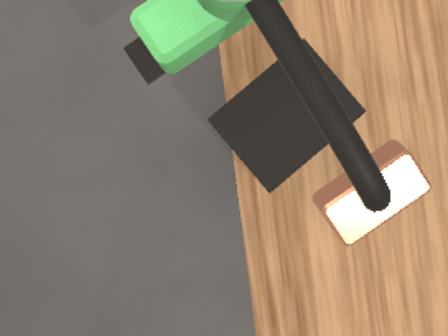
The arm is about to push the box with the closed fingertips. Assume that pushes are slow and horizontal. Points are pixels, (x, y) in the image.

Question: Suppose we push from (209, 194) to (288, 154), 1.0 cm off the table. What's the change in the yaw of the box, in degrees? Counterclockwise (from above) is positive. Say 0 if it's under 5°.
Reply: 25
